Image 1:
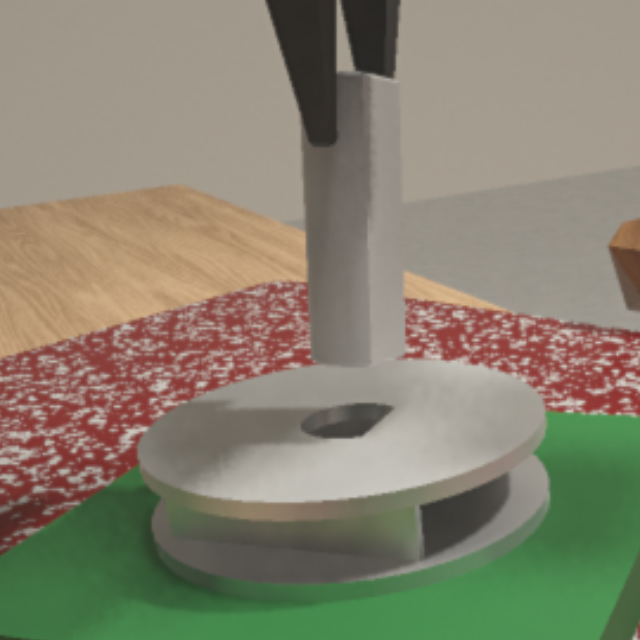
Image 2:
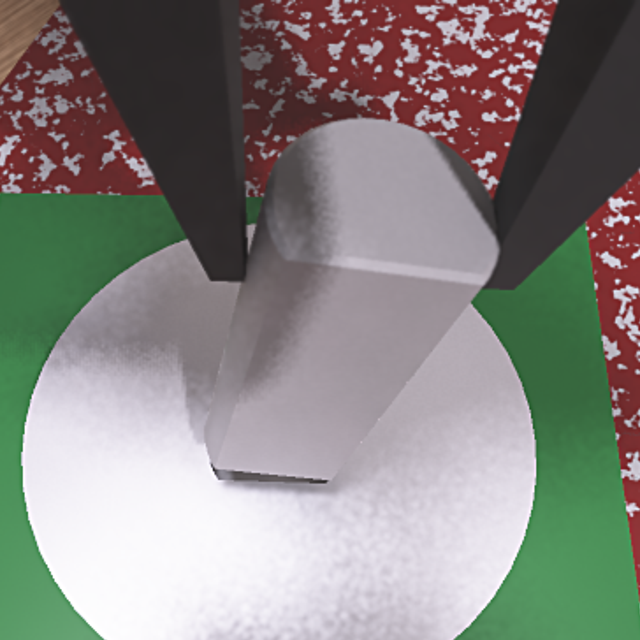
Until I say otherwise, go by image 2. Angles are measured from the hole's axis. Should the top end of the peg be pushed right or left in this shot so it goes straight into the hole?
Left.
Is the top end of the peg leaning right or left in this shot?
Right.
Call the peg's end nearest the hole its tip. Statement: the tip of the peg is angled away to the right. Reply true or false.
false
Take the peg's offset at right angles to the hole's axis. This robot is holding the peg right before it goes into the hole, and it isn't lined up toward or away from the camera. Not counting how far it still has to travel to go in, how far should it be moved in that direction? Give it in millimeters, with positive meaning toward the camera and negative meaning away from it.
-4.8 mm
